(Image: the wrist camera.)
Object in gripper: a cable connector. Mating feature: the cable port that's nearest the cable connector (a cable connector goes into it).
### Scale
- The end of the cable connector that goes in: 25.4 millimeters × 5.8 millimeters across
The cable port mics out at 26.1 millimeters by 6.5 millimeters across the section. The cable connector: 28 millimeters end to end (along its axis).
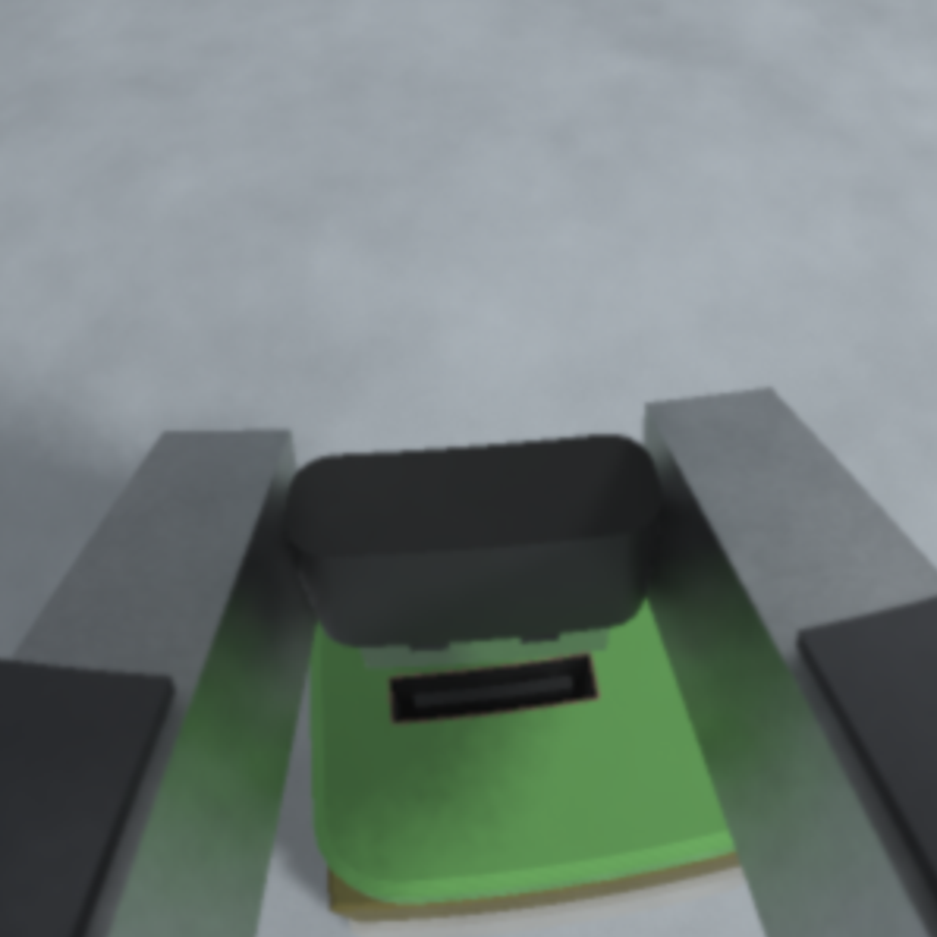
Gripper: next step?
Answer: Swing the cable connector's rear end 3° toward the viewer, pivoting on its leading end. Twist it 3° anticlockwise, as seen from its rear end. Shift the cable connector 0.6 mm to the right and 0.8 mm away from the viewer. Then guide it straight in.
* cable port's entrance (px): (493, 690)
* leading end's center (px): (485, 639)
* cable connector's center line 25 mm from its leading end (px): (474, 515)
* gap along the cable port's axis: 19.9 mm
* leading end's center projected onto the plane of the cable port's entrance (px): (488, 695)
